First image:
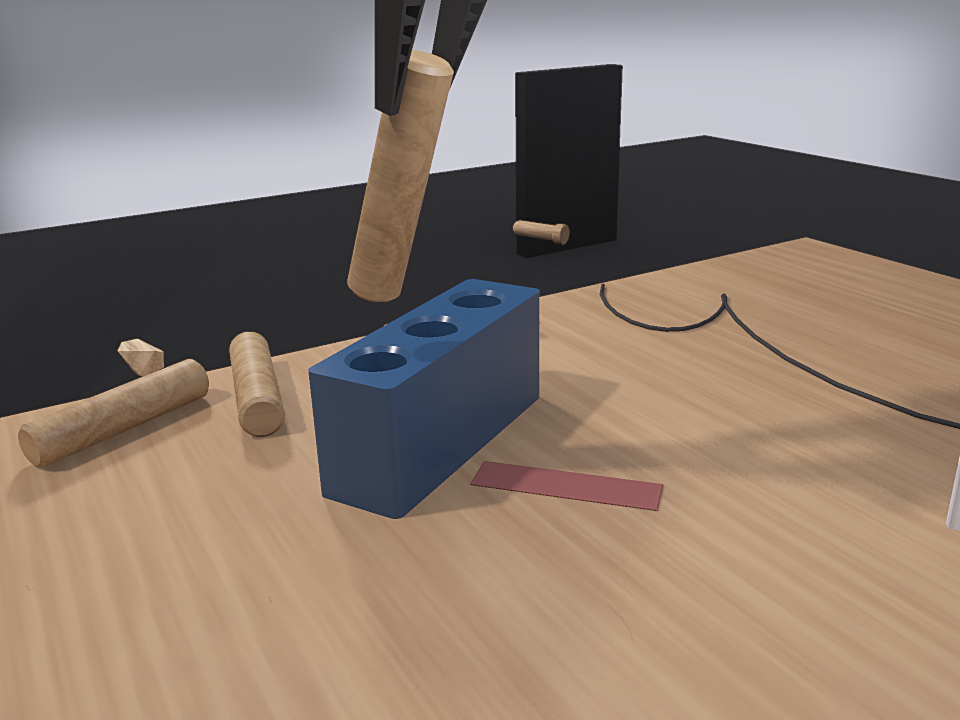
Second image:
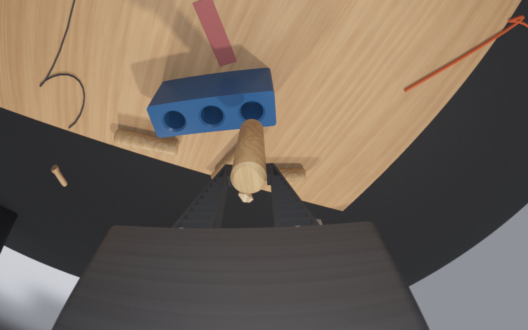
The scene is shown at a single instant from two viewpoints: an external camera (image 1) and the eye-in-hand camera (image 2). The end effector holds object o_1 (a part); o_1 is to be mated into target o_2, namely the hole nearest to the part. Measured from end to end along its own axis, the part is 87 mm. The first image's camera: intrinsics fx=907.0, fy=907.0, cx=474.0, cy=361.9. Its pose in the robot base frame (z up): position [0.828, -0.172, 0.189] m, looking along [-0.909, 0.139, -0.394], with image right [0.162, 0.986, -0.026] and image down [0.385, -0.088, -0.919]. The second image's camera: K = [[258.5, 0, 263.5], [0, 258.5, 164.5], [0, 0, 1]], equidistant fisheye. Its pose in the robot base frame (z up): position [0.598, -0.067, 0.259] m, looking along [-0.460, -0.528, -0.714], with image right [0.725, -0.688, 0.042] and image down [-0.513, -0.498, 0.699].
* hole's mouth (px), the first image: (378, 358)
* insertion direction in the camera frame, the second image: [-0.04, -0.70, 0.71]
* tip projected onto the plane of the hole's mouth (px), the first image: (378, 357)
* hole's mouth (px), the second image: (251, 112)
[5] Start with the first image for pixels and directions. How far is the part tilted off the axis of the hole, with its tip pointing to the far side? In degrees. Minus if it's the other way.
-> 12
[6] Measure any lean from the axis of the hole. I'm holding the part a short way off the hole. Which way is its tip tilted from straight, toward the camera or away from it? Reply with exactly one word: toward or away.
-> away
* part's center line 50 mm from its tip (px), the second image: (250, 152)
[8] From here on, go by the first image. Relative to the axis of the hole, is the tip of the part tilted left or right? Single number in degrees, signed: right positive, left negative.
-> -15
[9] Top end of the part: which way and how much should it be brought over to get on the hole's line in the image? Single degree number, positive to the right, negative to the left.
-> -15°
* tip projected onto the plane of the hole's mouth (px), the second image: (251, 112)
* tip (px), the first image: (373, 290)
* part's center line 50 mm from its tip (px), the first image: (400, 165)
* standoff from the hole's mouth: 27.2 mm
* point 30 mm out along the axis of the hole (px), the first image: (372, 283)
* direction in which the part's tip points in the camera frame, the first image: [-0.25, 0.81, 0.53]
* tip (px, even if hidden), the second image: (251, 129)
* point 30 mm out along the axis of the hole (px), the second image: (252, 131)
